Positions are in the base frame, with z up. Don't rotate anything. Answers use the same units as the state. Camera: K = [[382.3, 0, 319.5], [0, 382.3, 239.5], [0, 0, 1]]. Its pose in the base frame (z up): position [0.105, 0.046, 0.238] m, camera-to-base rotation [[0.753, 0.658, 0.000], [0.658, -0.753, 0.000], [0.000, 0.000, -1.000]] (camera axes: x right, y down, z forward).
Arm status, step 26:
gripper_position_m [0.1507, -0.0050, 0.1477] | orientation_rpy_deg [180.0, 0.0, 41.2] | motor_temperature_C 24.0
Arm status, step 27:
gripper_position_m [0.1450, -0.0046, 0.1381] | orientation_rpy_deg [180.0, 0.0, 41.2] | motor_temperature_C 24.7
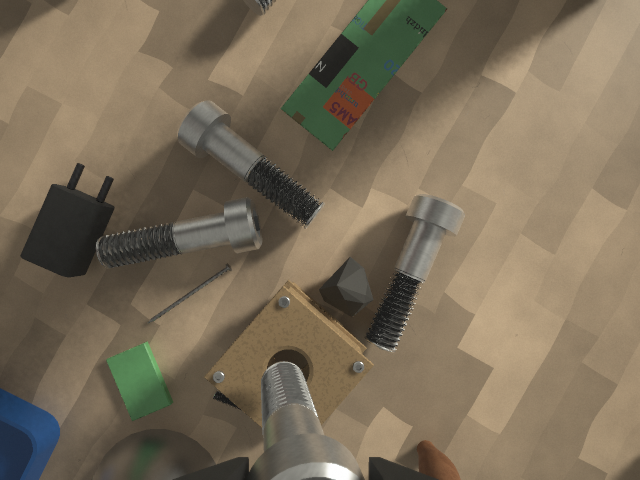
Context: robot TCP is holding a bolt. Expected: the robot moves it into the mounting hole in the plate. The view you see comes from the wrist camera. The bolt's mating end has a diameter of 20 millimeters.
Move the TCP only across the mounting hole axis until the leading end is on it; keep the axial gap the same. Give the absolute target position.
[0.1458, -0.0038, 0.1381]
